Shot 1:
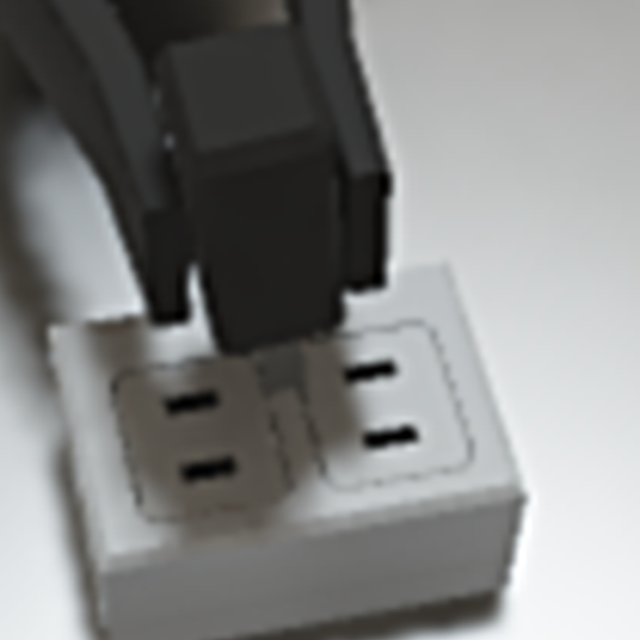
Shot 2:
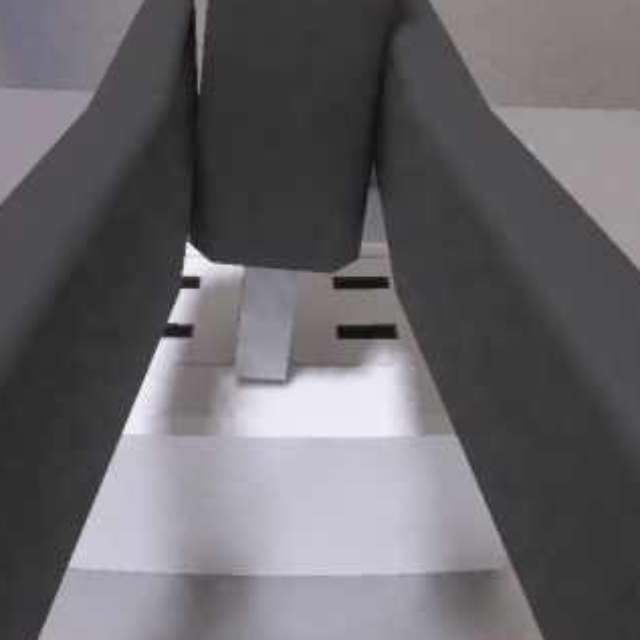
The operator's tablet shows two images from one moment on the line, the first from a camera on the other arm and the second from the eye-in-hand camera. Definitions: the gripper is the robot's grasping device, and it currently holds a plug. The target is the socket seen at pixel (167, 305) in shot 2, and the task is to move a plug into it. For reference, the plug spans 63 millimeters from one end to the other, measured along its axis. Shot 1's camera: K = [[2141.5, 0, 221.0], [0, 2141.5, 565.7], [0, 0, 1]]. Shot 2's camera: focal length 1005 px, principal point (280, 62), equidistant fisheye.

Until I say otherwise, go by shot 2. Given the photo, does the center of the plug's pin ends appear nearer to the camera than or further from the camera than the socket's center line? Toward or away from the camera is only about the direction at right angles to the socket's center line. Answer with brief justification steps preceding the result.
Shot 2: tip at (260, 351), socket at (167, 305)
Shot 1: tip at (276, 353), socket at (380, 404)
Let g be the gap along the axis, d the offset away from shot 2's camera, and s the offset to the right in shot 2
s ≈ 12.4 mm
In shot 2 it looks -6.8 mm out along the axis: 0.84 g + 0.54 d - 0.03 s = -6.8
In shot 1 it looks 6.5 mm out along the axis: 0.6 g - 0.74 d - 0.31 s = 6.5
Solving: g = 0.9 mm, d = -13.3 mm
=> Nearer
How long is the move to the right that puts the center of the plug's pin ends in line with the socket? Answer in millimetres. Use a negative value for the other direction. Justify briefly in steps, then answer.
Tip at (260, 351), socket at (167, 305)
Gap along the axis ≈ 0.9 mm
Pushed straight in, it lands at (260, 356)
Its miss has a component of 90.6 px to the right
Scale that way ≈ 7.33 px/mm
Offset = 90.6 / 7.33 = 12.4 mm
=> -12.4
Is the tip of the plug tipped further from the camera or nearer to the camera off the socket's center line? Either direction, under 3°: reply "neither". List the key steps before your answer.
If it were straight, the plug would be seen about 54° from end-on
It's seen about 58° from end-on
Its tail end leans 58 - 54 = 4° further from the camera, so its tip points nearer to the camera
=> Nearer
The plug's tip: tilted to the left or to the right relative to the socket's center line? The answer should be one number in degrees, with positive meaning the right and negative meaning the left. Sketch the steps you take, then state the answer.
Tip at (260, 351)
30 mm back along its center line: (283, 136)
If it were straight, that would be at (258, 142)
The difference has a component of 26.3 px to the right
At about 8.45 px/mm, that's 26.3 / 8.45 = 3.1 mm
Its tail end leans asin(3.1 / 30) = 6° that way, so its tip points to the left
=> -6
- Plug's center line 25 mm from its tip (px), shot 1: (263, 258)
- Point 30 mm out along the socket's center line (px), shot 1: (391, 274)
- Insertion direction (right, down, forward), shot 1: [0.01, 0.54, 0.84]
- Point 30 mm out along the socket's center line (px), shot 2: (156, 109)
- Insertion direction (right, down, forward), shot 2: [0.00, 0.94, 0.33]
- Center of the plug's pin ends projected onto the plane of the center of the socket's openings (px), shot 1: (276, 357)
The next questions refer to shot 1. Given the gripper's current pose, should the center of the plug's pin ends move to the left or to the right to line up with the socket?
Right
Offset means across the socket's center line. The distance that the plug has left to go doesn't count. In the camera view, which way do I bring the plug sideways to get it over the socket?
To the right
